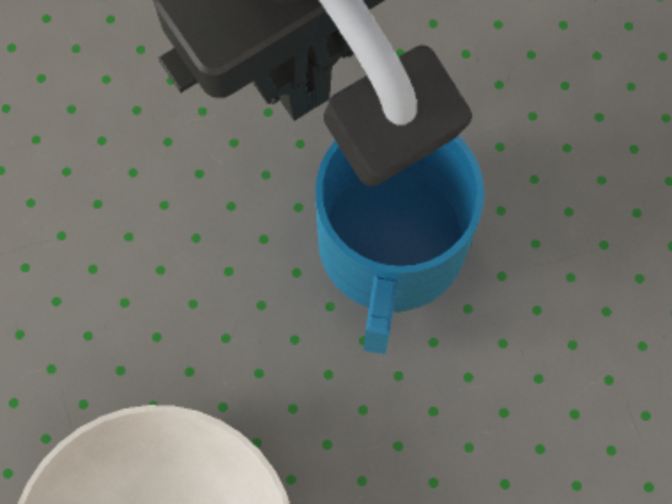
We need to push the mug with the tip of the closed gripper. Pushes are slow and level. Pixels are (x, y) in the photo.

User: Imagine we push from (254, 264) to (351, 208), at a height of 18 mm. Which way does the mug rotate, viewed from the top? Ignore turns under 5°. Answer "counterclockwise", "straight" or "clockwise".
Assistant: clockwise
